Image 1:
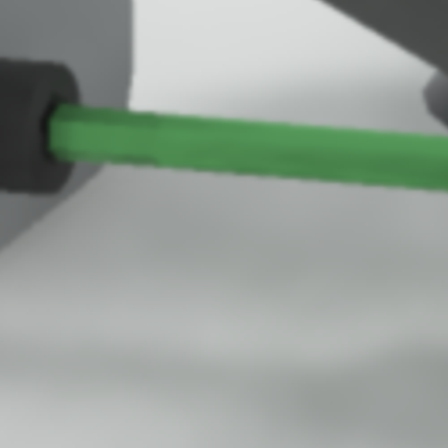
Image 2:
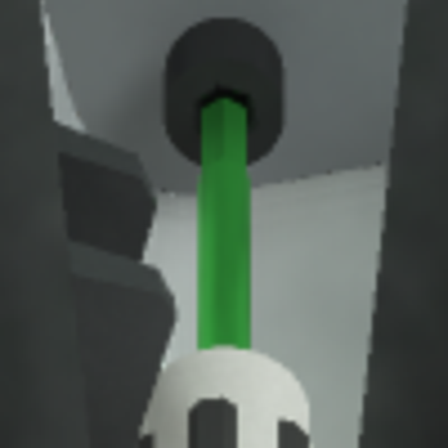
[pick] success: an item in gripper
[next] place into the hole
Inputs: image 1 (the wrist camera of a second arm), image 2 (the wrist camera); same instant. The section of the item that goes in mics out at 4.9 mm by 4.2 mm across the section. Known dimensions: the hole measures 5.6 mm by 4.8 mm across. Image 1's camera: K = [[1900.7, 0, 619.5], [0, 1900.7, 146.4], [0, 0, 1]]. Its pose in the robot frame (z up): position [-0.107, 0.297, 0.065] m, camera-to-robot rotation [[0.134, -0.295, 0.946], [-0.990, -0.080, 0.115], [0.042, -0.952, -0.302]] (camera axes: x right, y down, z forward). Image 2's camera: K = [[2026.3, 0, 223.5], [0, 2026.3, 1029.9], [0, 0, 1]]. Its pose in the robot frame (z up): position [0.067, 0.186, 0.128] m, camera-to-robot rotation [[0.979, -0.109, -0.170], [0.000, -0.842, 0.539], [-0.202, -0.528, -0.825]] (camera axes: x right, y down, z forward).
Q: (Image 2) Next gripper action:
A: Roll the item 12° counterclockwise, as seen from its tail end. Then slide it straight in.
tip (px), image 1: (56, 131)
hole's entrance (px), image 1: (55, 129)
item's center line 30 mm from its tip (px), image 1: (392, 159)
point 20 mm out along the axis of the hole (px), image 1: (277, 147)
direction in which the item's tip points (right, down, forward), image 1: [-0.99, -0.08, 0.12]
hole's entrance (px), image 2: (224, 116)
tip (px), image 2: (224, 119)
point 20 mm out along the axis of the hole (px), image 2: (224, 247)
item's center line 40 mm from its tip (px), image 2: (224, 399)
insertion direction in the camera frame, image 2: [0.00, -0.84, 0.54]
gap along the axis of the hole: 0 mm
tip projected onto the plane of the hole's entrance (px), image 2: (224, 118)
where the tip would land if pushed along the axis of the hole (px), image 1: (55, 131)
